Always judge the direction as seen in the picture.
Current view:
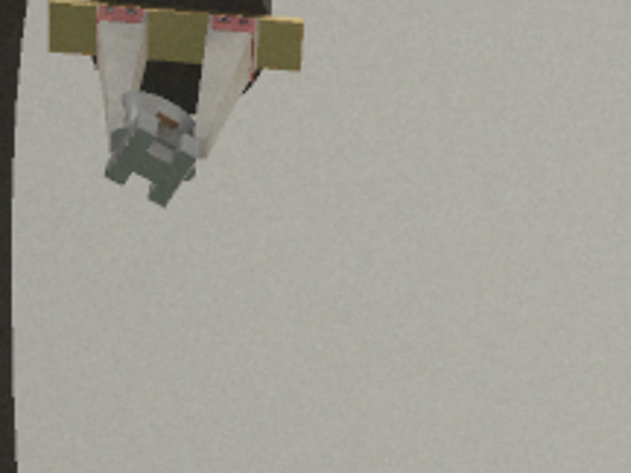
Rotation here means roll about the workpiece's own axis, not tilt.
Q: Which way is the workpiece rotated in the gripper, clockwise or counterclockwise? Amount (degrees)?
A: clockwise, 28 degrees
